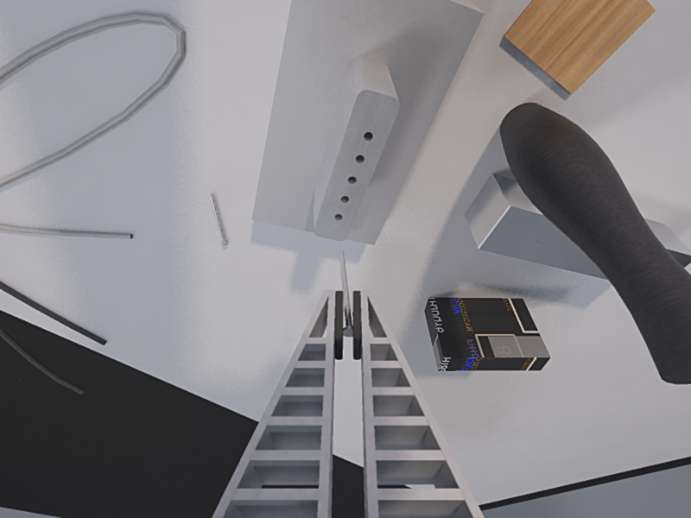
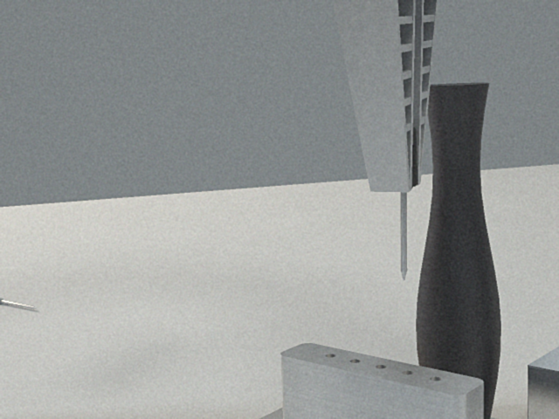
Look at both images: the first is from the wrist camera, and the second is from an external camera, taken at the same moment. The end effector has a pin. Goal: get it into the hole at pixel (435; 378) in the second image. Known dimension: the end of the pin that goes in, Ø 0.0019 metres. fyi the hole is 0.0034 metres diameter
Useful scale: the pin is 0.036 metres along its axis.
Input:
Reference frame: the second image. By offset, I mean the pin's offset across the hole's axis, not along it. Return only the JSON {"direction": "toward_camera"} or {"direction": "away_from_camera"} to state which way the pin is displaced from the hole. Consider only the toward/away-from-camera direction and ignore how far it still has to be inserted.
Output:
{"direction": "away_from_camera"}

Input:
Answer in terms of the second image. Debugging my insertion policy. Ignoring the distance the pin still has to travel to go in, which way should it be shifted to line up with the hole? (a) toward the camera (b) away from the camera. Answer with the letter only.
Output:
a

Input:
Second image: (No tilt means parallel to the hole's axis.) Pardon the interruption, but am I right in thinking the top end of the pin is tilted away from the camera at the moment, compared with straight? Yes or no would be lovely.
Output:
Yes

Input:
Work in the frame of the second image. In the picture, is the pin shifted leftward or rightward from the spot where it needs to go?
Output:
It's shifted leftward.

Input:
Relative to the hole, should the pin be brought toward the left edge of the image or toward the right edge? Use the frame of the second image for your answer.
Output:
It should be brought toward the right edge.
